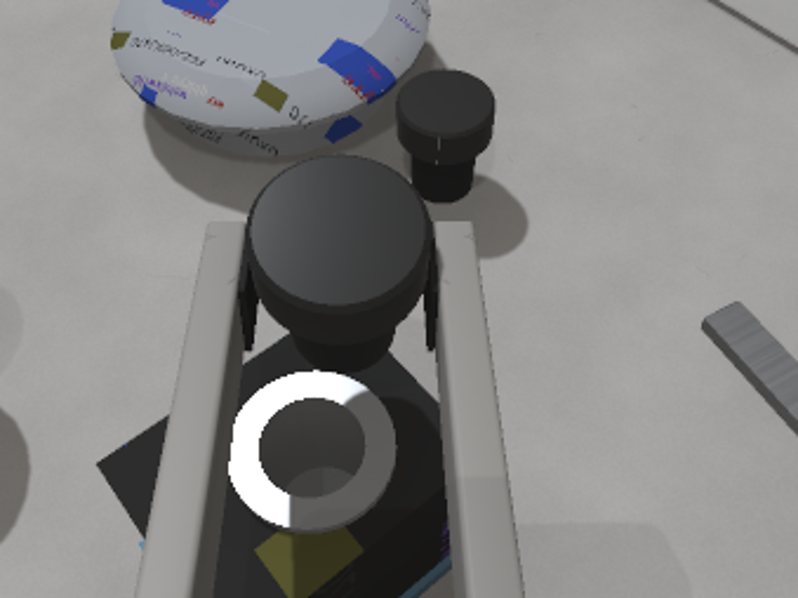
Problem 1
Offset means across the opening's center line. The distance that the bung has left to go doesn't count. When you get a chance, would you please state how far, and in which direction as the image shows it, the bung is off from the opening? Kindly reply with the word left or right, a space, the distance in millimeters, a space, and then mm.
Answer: right 8.7 mm
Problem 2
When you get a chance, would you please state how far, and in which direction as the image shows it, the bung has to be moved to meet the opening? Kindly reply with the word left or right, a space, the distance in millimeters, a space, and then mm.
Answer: left 8.7 mm
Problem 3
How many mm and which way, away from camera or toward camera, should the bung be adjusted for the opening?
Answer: 12.8 mm toward the camera.
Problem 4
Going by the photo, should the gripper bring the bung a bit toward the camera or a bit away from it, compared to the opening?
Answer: A bit toward the camera, 12.8 mm.
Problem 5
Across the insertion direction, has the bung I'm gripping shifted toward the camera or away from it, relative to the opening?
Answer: It has shifted away from the camera.
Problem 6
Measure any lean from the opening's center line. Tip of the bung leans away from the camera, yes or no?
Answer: Yes
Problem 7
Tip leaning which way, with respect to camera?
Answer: Away from the camera.
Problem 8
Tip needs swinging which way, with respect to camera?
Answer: Toward the camera.
